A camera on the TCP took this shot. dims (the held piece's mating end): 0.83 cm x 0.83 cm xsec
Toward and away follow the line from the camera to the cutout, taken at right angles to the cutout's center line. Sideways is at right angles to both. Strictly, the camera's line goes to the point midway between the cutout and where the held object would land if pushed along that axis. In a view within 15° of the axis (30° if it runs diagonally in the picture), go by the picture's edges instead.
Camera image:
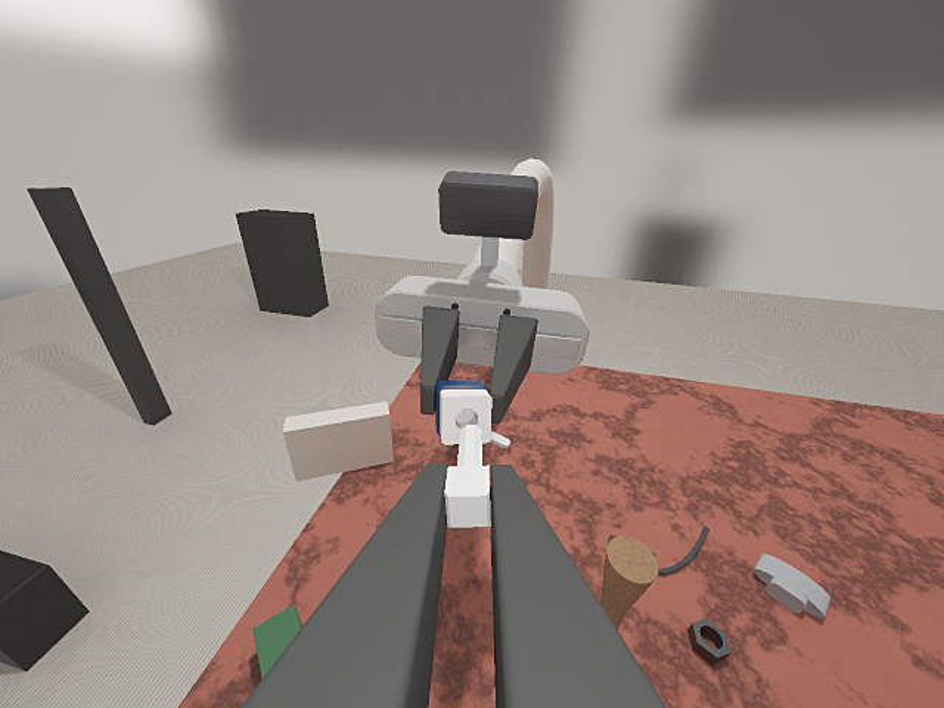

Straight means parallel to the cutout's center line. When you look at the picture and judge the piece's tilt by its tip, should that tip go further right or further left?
The tip should go further left.

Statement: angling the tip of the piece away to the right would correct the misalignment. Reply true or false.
false

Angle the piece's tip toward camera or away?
away

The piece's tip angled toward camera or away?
toward

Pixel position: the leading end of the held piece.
(471, 434)

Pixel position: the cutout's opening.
(466, 420)

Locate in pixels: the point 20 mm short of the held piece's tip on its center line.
(470, 464)

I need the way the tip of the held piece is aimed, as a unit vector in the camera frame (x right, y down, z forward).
[0.02, -0.31, 0.95]

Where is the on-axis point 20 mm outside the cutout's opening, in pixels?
(474, 438)

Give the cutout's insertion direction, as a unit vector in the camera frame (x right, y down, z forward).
[-0.16, -0.16, 0.97]

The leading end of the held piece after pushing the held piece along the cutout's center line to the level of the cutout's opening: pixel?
(467, 424)

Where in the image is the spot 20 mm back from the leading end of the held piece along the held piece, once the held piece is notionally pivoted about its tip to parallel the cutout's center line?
(480, 456)
